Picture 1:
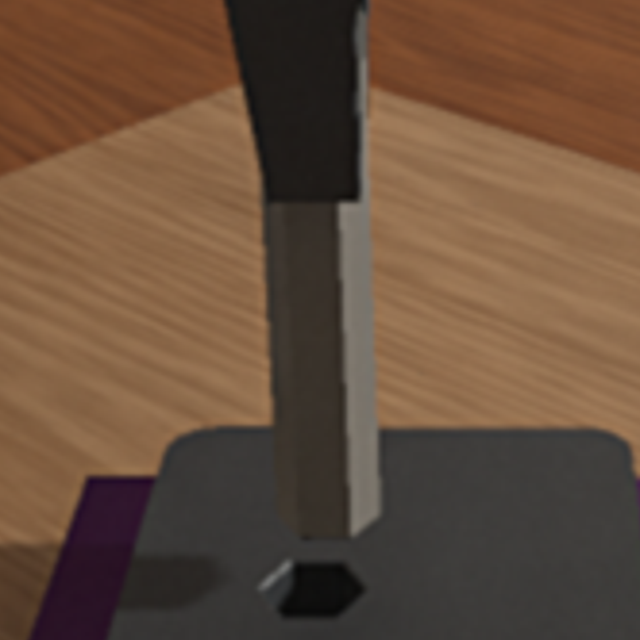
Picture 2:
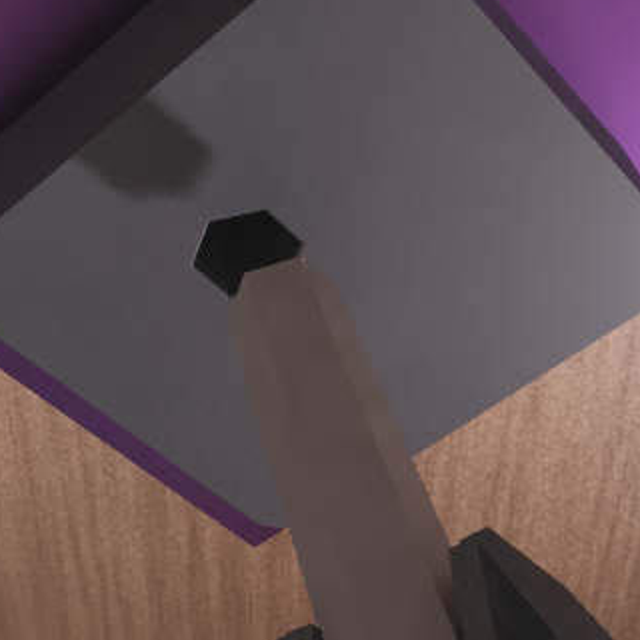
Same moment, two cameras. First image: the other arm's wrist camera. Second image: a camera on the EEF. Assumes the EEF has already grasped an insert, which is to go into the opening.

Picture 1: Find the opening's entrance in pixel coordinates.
(313, 588)
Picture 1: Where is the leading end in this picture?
(328, 520)
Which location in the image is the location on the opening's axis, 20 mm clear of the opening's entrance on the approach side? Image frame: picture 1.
(307, 482)
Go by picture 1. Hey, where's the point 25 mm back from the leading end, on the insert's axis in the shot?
(322, 375)
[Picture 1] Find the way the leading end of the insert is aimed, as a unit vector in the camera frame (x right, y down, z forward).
[0.02, 0.95, 0.31]
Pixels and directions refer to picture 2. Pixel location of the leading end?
(281, 300)
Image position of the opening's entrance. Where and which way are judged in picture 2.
(246, 255)
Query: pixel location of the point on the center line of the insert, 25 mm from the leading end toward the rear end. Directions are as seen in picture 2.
(321, 411)
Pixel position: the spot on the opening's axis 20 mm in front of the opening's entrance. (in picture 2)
(260, 343)
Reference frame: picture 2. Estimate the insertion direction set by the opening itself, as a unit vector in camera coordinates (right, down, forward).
[-0.05, -0.59, 0.81]
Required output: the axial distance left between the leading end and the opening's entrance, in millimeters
10.9 mm
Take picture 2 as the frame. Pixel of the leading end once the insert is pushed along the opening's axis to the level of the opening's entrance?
(272, 254)
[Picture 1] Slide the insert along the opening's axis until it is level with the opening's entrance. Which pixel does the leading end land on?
(331, 577)
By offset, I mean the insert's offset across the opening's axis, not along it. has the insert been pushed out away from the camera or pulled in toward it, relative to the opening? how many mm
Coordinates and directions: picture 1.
pushed out away from the camera, 2.6 mm
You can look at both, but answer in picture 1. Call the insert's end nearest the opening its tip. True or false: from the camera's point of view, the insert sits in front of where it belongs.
False
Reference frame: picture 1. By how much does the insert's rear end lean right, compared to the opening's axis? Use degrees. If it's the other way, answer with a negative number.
0.7
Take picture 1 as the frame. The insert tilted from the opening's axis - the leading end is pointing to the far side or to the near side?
near side
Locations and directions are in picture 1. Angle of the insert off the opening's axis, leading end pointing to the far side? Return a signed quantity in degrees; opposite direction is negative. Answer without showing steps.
-6.6
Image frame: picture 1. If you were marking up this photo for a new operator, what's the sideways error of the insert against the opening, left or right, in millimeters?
Right, 3.0 mm
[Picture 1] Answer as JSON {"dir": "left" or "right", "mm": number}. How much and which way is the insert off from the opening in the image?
{"dir": "right", "mm": 3.0}
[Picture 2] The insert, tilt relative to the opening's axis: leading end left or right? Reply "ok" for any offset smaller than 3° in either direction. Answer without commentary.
left
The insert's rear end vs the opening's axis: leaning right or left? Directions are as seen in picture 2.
right
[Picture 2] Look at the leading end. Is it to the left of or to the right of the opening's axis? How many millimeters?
right, 3.9 mm
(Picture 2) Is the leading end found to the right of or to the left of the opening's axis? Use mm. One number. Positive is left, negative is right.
-3.9
